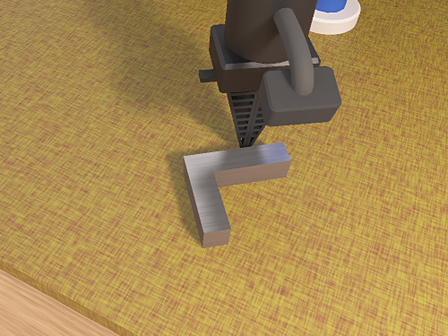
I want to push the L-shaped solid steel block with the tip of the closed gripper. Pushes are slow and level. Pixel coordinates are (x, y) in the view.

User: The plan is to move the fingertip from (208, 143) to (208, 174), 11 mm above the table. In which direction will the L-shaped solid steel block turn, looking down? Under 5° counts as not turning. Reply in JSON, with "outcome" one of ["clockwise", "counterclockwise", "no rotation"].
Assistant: {"outcome": "counterclockwise"}
